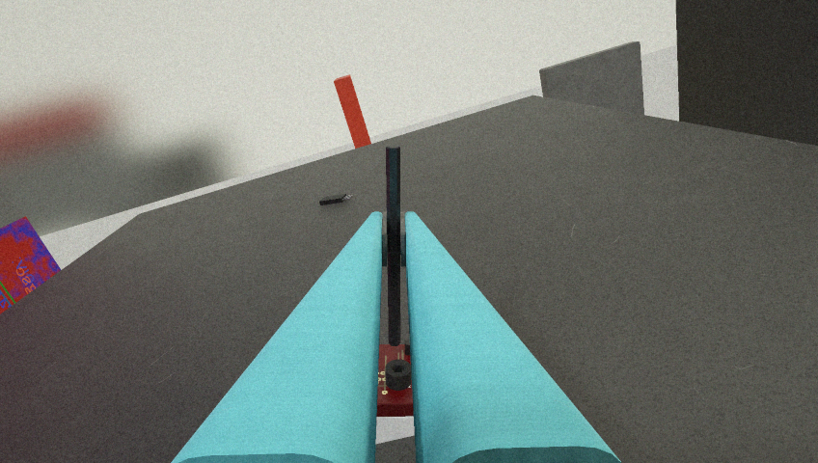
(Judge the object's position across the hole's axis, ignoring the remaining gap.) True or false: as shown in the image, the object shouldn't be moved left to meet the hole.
True
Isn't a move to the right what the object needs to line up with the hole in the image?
Yes
